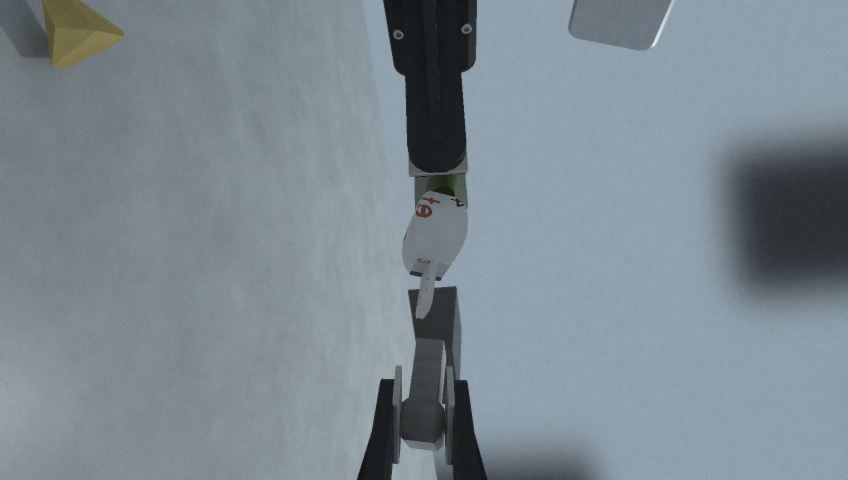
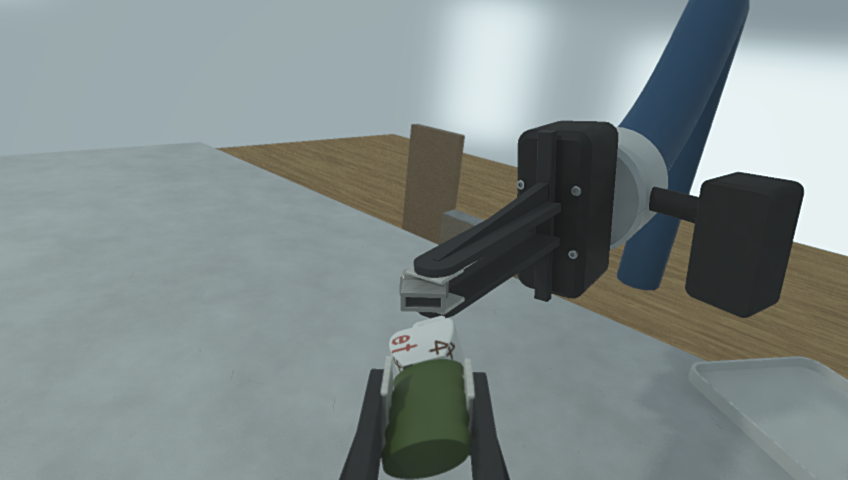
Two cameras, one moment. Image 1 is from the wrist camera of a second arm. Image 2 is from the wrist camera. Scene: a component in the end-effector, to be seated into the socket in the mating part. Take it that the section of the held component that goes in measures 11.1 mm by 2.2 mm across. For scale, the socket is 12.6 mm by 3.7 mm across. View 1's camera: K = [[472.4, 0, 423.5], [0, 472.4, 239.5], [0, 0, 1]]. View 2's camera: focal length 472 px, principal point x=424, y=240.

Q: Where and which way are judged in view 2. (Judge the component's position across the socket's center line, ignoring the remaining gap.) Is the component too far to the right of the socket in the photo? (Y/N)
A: Y

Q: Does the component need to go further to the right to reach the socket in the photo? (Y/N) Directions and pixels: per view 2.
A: N

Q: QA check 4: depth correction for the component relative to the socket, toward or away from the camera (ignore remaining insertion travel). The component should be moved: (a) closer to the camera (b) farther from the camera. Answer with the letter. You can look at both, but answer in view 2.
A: a

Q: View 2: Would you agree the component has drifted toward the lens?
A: No

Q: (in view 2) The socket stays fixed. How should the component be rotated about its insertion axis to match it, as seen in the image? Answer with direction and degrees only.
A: clockwise 18 degrees

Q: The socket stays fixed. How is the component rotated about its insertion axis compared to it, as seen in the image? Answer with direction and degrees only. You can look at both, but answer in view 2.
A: counterclockwise 18 degrees

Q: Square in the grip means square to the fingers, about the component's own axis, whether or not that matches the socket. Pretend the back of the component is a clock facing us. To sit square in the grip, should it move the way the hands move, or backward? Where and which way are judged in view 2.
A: It should move the way the hands move, 18°.

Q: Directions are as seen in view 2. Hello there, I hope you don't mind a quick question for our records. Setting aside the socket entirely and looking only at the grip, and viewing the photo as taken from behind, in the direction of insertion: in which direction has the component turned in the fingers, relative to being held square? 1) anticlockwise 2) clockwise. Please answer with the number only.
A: 1
